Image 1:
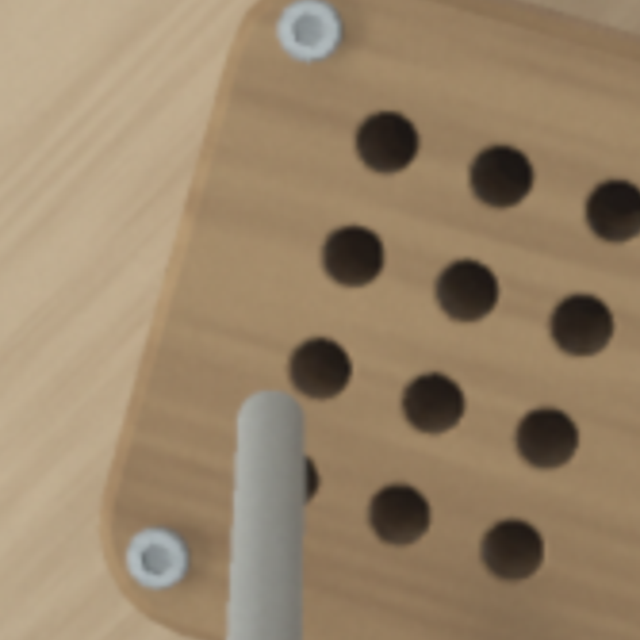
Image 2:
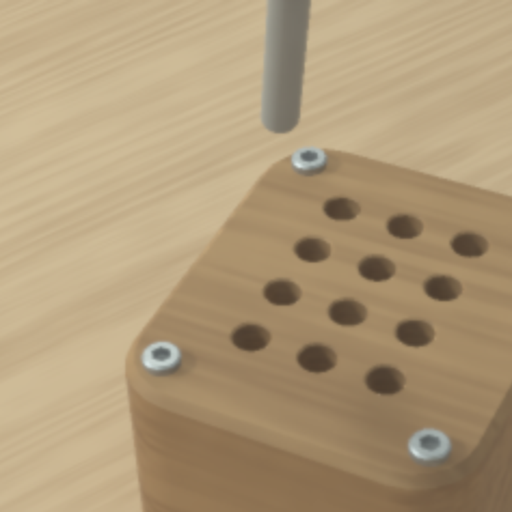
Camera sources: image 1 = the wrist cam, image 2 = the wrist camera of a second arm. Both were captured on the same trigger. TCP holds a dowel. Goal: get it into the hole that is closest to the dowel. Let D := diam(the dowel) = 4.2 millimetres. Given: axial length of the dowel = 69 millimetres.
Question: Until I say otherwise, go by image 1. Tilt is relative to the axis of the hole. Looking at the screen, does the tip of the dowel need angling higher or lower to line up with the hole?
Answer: Lower

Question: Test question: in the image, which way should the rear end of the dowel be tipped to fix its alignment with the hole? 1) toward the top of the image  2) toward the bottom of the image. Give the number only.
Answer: 1
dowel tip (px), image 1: (271, 419)
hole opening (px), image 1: (320, 369)
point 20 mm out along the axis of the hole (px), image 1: (283, 408)
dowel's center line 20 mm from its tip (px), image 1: (266, 587)
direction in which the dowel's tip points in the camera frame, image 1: [0.01, -0.46, 0.89]
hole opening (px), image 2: (283, 291)
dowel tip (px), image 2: (280, 116)
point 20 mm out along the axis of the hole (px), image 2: (280, 156)
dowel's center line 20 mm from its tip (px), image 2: (288, 2)
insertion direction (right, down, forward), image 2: [0.07, 0.64, 0.76]
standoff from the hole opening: 25.3 mm
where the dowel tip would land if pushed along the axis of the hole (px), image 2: (283, 291)
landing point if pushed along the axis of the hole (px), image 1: (320, 369)

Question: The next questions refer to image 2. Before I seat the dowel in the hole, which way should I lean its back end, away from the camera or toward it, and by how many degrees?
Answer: Away from the camera, by 21 degrees.

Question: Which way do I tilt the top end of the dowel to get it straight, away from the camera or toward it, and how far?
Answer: Away from the camera, 21 degrees
